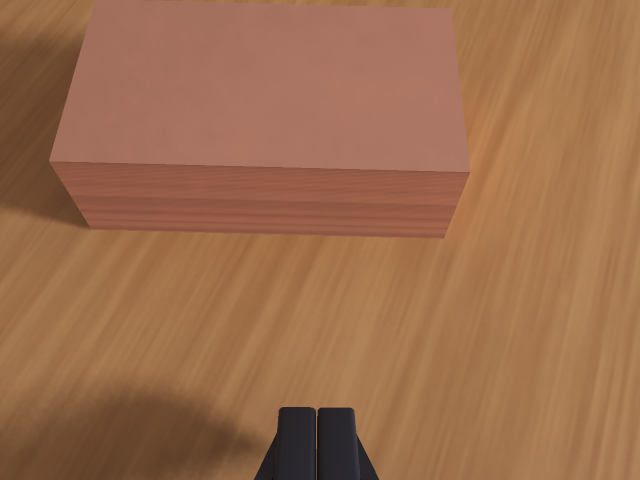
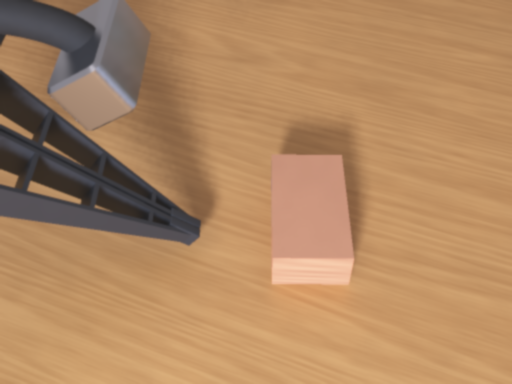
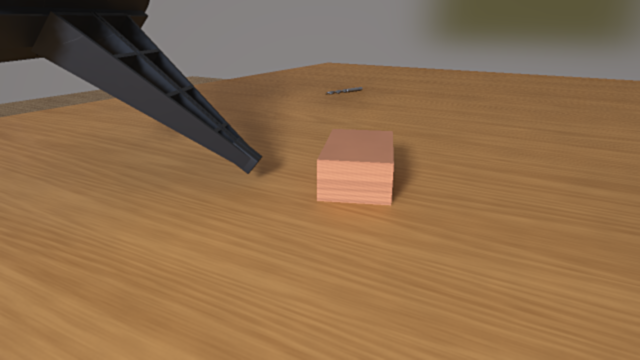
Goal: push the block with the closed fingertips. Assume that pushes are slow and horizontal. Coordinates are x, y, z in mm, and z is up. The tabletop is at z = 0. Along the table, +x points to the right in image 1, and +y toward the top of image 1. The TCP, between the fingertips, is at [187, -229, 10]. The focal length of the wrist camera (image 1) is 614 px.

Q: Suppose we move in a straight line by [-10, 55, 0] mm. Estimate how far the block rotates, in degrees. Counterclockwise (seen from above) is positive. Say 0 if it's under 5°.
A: 0
